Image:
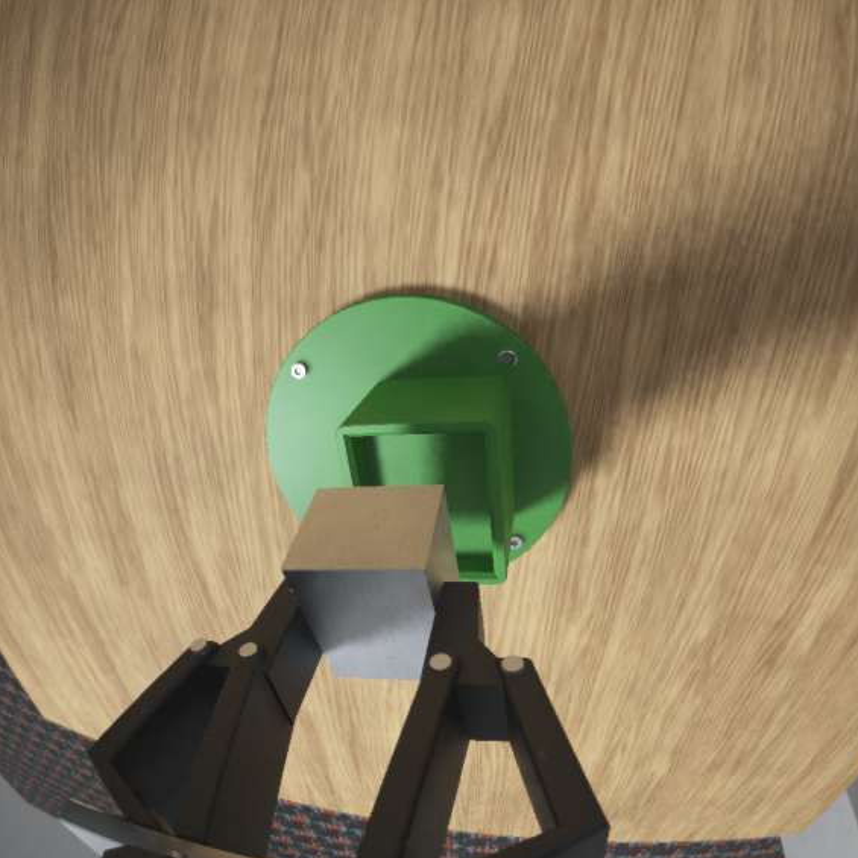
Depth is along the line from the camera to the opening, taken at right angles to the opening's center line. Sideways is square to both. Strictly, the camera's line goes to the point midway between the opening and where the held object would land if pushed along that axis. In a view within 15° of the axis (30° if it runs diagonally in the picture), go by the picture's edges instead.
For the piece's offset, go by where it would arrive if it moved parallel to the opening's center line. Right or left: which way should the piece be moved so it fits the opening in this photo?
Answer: right
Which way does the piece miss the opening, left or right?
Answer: left
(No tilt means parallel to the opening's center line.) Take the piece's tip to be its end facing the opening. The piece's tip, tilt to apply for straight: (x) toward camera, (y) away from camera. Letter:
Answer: y
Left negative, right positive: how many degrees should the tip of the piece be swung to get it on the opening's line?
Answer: 4.6°
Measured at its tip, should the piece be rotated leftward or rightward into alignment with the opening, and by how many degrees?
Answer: Rightward, 4.6°
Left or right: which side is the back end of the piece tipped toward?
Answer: Right
